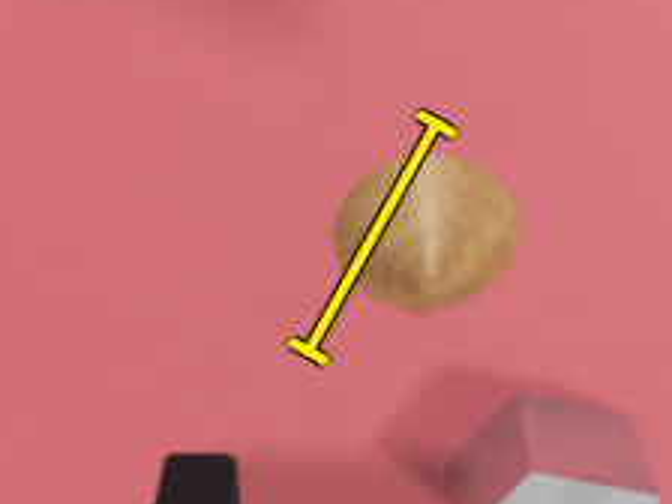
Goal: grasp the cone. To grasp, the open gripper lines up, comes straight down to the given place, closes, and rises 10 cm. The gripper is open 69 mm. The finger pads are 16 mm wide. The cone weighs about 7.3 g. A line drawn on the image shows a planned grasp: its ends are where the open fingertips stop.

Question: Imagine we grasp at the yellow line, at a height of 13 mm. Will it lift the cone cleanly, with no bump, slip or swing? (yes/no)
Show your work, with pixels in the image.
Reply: Open fingertips: (308, 351) and (436, 123)
Way in: clear.
The fingers overlap it by 2 mm from their tips.
They meet a corner or a slope.
That's too steep for friction to hold.
Answer: no
